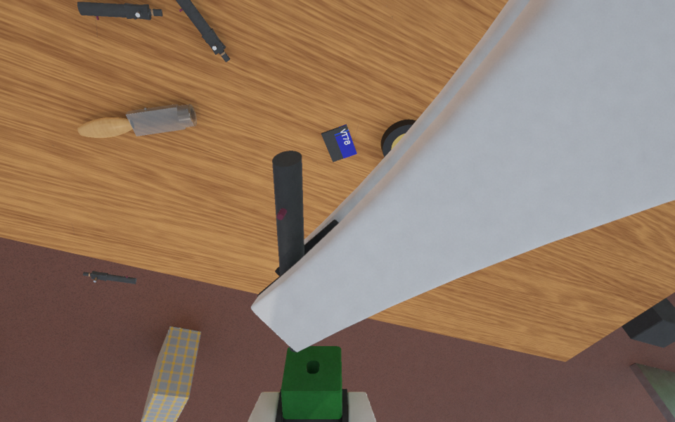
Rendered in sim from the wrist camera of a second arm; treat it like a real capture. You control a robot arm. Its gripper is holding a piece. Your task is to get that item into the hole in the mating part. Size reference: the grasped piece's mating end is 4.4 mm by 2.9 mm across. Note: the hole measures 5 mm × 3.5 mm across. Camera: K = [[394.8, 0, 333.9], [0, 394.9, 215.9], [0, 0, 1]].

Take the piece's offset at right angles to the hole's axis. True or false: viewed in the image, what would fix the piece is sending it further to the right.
True

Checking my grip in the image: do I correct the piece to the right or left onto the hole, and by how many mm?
Right, 4.3 mm

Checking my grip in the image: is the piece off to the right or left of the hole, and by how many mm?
Left, 4.3 mm

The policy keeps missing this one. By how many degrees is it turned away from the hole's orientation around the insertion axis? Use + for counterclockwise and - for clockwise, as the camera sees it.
-11°

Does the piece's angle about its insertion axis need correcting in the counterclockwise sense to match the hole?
Yes.

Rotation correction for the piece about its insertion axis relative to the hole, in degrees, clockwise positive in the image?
-11

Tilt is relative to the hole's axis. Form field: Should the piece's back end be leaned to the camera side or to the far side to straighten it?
The back end should be leaned 8° to the far side.

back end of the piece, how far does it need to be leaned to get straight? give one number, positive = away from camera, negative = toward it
+8°

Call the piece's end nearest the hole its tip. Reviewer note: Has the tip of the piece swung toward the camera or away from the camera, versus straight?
The tip has swung 8° away from the camera.
